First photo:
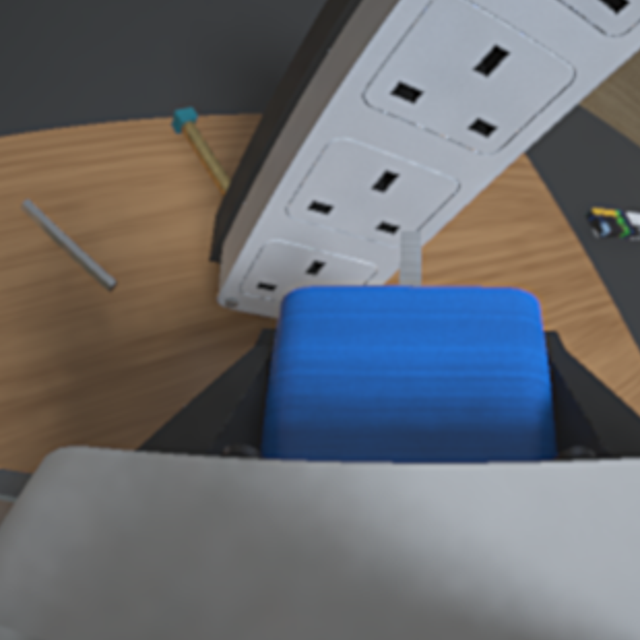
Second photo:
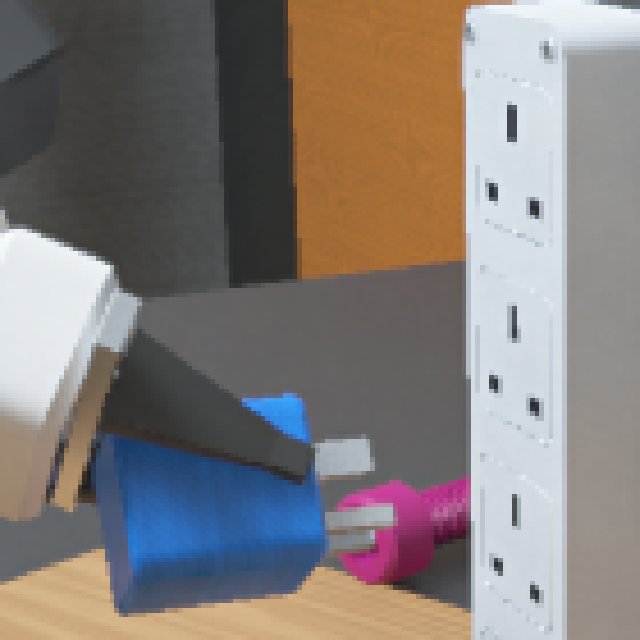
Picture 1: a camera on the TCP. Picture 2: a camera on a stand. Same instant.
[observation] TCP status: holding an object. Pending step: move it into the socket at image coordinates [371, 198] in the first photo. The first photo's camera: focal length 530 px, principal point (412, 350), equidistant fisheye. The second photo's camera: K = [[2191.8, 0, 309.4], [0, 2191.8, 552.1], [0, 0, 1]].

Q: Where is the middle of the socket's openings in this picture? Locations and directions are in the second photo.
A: (515, 541)

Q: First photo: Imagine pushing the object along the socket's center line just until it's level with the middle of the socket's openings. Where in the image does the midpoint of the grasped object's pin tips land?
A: (398, 154)

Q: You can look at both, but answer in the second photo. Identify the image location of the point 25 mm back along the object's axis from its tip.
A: (268, 500)

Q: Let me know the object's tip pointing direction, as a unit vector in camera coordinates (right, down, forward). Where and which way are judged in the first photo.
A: [0.01, -0.88, 0.47]

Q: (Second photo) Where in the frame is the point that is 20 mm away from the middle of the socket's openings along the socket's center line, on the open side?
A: (437, 554)

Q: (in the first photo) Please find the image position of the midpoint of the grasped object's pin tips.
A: (410, 264)

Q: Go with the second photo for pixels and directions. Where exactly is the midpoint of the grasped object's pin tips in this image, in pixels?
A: (375, 487)

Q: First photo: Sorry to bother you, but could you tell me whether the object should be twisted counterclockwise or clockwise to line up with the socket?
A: Clockwise

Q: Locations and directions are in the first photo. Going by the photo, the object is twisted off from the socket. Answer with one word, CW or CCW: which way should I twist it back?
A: CW

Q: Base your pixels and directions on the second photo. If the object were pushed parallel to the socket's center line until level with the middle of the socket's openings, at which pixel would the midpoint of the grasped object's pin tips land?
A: (510, 466)

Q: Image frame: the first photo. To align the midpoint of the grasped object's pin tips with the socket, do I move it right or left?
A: left

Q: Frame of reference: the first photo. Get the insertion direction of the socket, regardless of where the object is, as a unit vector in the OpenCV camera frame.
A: [-0.09, -0.90, 0.42]

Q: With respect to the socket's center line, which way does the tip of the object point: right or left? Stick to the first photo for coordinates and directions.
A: right

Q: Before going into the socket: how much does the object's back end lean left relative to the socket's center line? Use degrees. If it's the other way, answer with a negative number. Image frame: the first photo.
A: 5

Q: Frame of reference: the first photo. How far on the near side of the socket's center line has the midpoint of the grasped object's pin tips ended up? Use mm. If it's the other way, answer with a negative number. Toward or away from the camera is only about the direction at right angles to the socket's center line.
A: 16.1

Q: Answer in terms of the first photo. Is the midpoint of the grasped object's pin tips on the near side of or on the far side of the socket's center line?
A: near side

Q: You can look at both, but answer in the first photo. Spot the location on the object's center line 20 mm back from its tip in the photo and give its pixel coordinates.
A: (409, 346)

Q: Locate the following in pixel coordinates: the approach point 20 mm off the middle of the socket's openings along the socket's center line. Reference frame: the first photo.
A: (375, 257)

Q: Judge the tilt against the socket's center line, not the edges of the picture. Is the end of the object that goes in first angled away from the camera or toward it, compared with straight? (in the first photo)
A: away

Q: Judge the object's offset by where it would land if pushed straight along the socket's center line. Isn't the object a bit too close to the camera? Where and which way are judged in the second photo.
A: Yes

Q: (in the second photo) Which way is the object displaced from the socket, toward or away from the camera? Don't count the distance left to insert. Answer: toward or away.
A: toward
